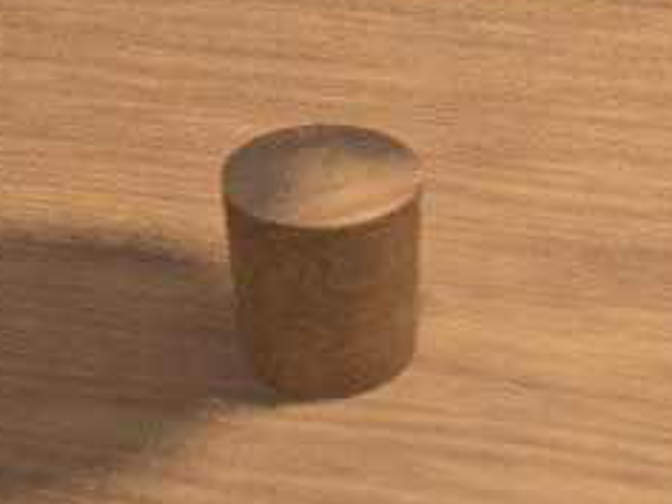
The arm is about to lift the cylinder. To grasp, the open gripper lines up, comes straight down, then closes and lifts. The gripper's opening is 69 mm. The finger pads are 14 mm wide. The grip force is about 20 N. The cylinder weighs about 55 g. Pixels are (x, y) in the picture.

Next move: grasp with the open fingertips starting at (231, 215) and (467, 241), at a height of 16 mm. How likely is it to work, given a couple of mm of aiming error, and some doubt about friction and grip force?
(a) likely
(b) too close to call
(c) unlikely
c
